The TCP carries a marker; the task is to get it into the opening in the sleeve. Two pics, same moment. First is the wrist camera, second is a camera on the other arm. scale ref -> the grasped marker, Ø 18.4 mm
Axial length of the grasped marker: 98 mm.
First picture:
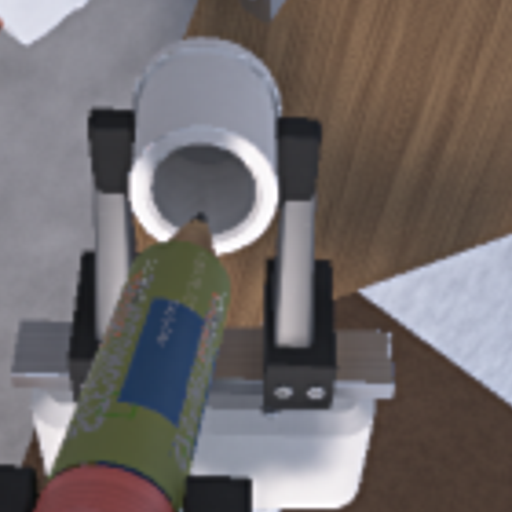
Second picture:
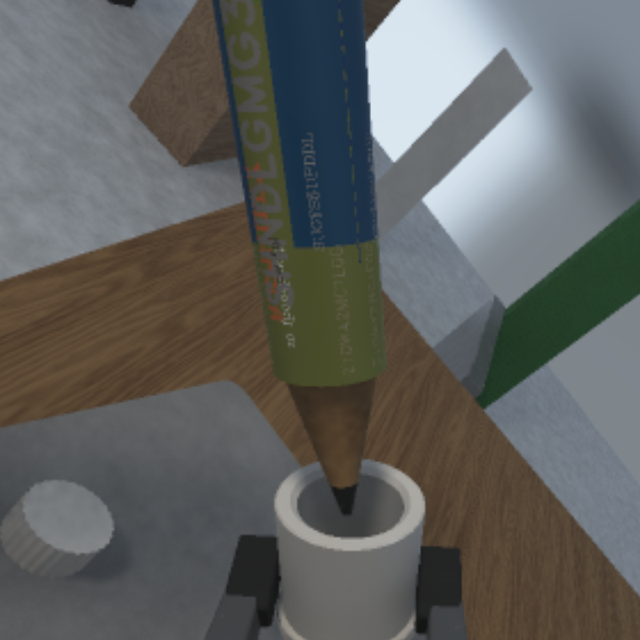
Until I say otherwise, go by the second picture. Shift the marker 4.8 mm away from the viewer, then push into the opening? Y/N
No. Swing the marker's rear end 6.1° to the right and 8.8° toward the viewer, pivoting on its leading end. Then make that move, and slide it straight in.
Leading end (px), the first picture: [201, 217]
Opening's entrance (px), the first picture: [203, 195]
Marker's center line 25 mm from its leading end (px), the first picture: [182, 279]
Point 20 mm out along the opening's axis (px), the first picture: [201, 257]
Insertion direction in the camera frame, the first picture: [-0.04, -0.75, 0.66]
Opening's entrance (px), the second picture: [351, 499]
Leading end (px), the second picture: [347, 513]
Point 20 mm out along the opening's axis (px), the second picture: [352, 408]
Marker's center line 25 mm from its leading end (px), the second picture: [332, 384]
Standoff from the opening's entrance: 0.3 mm
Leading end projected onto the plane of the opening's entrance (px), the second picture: [347, 514]
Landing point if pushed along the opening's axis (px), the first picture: [201, 216]
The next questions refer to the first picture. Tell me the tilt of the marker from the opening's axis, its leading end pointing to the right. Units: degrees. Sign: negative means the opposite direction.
+7.0
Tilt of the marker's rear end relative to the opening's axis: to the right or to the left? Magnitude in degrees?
7.0° left
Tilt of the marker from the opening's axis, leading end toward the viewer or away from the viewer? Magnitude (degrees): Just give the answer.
8.0° away
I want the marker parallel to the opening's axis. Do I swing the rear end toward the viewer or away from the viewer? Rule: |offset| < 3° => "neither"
Away
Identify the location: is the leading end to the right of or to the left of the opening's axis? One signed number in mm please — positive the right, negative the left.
-0.2
